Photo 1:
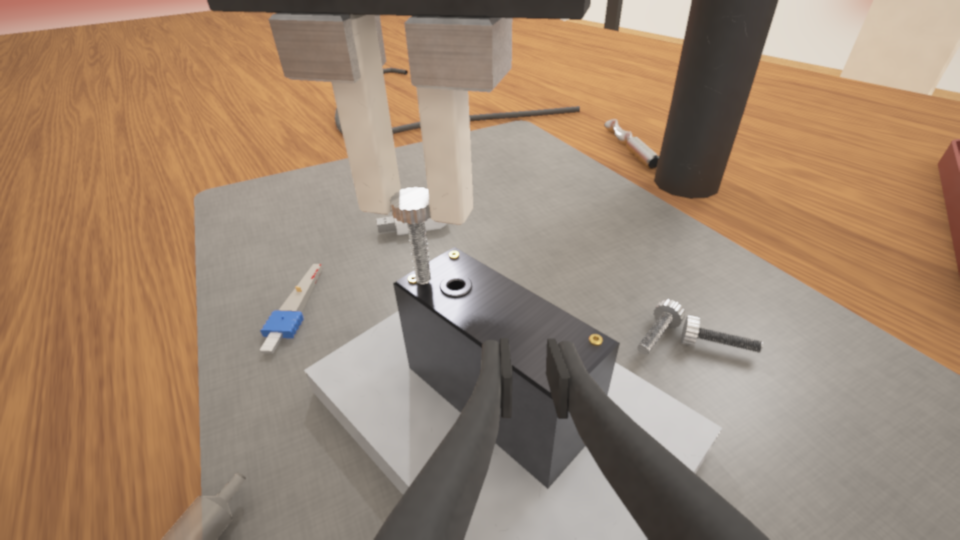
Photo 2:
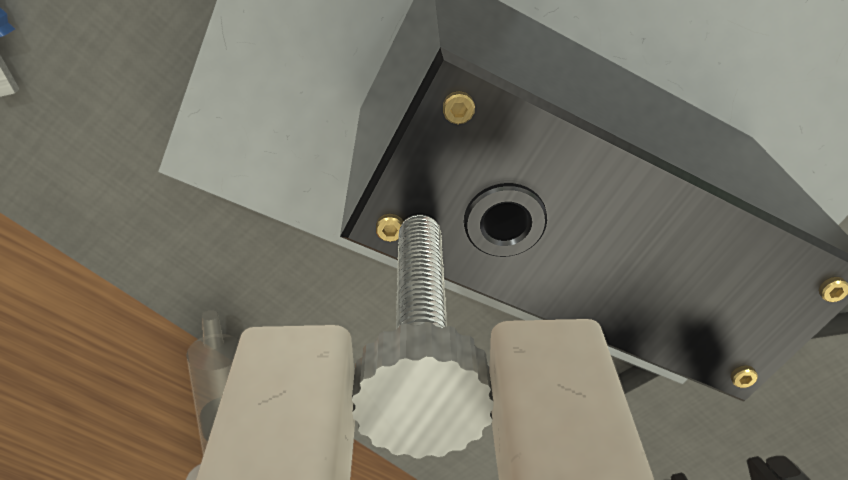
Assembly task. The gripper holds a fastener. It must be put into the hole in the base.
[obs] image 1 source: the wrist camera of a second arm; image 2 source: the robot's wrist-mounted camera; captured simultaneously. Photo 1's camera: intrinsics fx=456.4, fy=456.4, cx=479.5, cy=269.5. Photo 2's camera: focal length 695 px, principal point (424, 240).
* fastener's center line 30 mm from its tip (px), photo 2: (422, 386)
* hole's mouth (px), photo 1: (455, 284)
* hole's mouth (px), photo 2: (506, 224)
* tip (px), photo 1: (423, 279)
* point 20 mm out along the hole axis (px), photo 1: (452, 238)
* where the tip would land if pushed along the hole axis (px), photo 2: (419, 230)
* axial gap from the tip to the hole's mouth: 0.5 mm
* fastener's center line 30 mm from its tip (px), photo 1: (413, 207)
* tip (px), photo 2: (419, 231)
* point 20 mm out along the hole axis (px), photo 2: (525, 315)
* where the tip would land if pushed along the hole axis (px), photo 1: (423, 280)
